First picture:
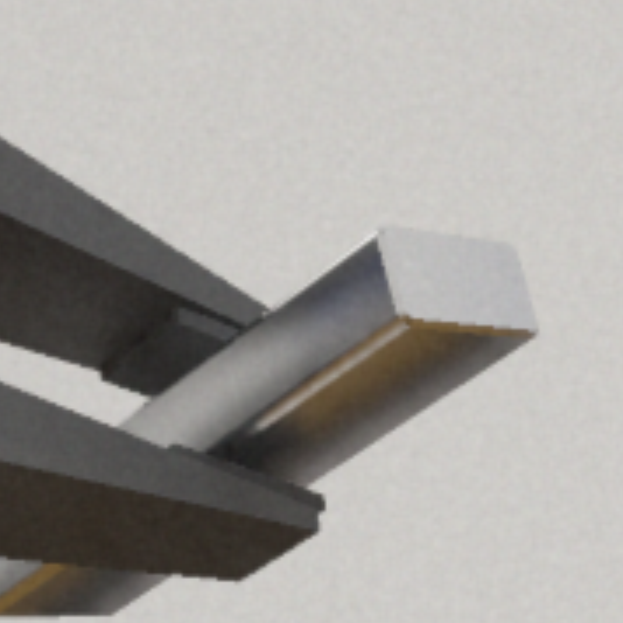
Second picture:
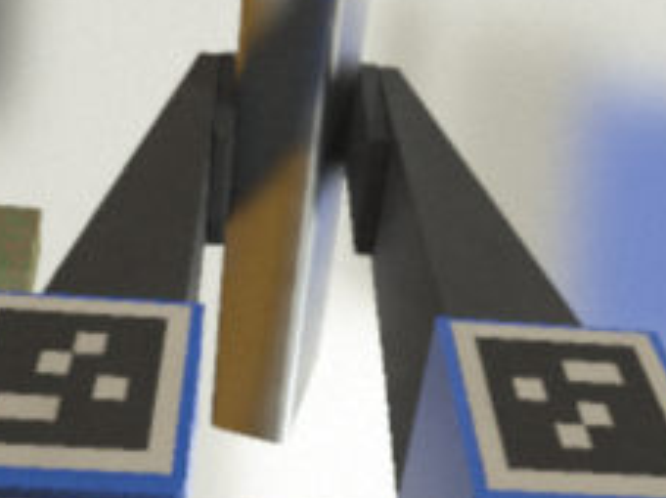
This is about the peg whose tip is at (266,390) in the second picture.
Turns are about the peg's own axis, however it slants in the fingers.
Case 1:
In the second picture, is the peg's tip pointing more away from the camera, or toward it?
away

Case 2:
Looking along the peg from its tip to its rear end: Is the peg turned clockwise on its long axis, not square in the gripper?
no

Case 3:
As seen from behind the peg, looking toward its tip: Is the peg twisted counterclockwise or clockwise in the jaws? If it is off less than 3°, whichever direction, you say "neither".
clockwise

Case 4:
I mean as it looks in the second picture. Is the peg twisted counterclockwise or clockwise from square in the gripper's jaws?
clockwise

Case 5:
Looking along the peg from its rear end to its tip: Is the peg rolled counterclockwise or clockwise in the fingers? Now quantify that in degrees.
clockwise, 16°
